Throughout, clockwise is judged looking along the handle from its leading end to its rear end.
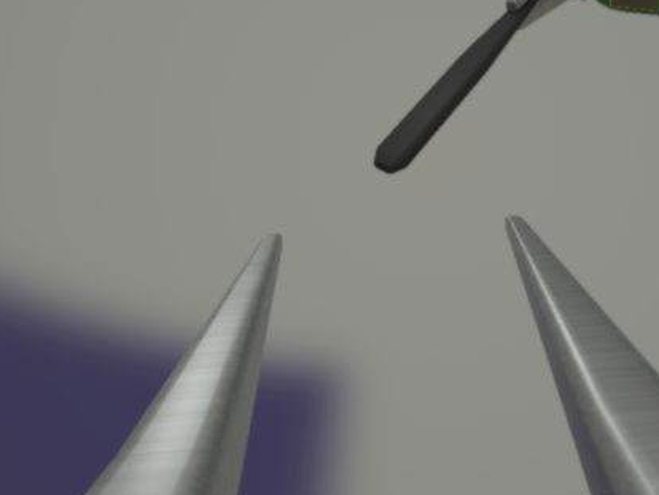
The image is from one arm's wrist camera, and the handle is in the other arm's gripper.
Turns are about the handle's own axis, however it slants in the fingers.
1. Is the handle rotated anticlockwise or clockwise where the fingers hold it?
Clockwise
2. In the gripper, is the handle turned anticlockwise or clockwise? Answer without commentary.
Clockwise
